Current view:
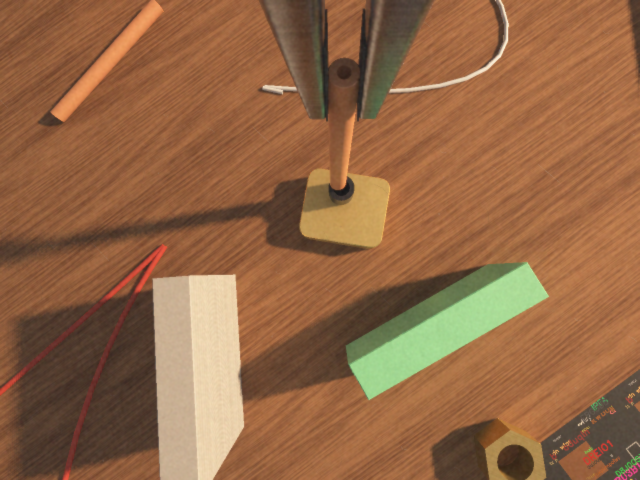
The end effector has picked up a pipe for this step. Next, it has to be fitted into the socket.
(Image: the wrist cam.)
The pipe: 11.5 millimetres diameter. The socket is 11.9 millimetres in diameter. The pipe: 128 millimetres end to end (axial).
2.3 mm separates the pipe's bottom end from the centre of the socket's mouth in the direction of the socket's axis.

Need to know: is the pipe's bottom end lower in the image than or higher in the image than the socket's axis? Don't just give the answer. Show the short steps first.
Tip at (337,182), socket at (341,187)
Gap along the axis ≈ 2.3 mm
Pushed straight in, it lands at (337,182)
Its miss has a component of 4.9 px toward the top of the picture
Scale that way ≈ 1.37 px/mm
Offset = 4.9 / 1.37 = 3.6 mm
Answer: higher
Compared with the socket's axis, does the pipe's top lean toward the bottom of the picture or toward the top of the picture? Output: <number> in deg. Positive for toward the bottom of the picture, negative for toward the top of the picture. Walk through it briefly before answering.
Tip at (337,182)
50 mm back along its center line: (339,156)
If it were straight, that would be at (338,159)
The difference has a component of 3.3 px toward the top of the picture
At about 1.72 px/mm, that's 3.3 / 1.72 = 1.9 mm
Its top leans asin(1.9 / 50) = 2° that way, so its tip points toward the bottom of the picture
Answer: -2
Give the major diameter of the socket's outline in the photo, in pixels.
17
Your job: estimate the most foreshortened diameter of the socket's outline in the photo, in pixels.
16
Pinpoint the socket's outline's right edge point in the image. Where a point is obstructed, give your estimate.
(349,187)
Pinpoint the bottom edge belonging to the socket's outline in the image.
(341,195)
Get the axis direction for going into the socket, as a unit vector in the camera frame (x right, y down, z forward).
[0.05, 0.08, 1.00]
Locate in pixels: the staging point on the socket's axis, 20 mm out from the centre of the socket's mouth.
(342,180)
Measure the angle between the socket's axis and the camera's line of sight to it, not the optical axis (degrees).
14
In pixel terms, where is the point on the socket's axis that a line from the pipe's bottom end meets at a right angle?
(341,187)
